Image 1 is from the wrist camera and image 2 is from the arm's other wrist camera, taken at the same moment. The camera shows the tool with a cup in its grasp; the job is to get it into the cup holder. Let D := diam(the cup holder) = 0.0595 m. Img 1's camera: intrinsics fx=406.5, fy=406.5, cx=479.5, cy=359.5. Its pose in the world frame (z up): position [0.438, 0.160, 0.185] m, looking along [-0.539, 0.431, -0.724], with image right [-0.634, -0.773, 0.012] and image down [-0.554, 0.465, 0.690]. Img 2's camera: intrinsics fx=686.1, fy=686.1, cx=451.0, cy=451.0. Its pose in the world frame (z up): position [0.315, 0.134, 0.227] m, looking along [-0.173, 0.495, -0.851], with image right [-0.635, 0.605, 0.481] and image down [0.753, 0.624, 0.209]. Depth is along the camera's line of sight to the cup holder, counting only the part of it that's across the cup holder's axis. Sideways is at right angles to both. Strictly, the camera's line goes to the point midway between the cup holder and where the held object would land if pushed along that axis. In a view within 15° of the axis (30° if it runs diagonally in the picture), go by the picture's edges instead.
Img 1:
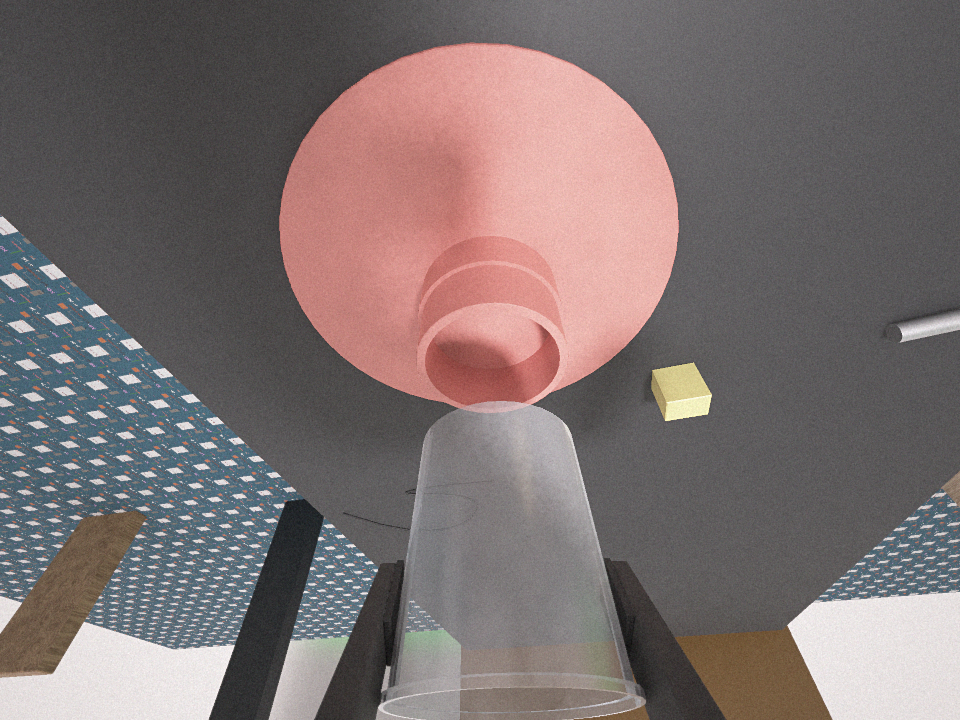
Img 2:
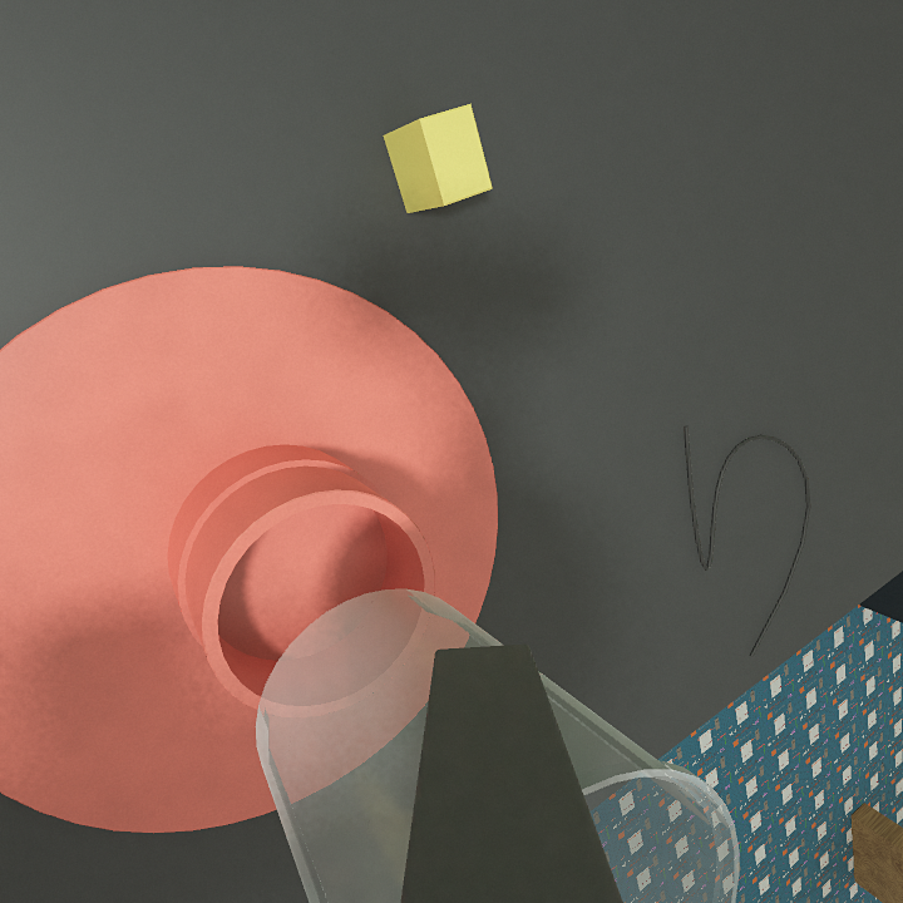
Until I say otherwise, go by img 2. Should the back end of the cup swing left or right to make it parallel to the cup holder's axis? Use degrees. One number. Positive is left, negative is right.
0
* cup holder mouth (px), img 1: (492, 365)
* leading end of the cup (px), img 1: (497, 449)
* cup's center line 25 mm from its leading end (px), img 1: (501, 519)
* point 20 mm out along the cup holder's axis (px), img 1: (494, 399)
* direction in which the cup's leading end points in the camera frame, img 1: [-0.01, -0.69, 0.72]
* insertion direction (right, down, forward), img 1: [-0.01, -0.69, 0.72]
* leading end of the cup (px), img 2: (376, 702)
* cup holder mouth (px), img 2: (328, 607)
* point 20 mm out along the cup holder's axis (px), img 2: (354, 638)
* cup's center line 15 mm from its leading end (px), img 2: (406, 741)
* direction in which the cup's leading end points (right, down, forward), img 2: [-0.48, -0.21, 0.85]
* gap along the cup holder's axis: 47.4 mm
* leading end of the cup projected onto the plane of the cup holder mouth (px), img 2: (309, 612)
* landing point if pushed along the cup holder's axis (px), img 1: (492, 356)
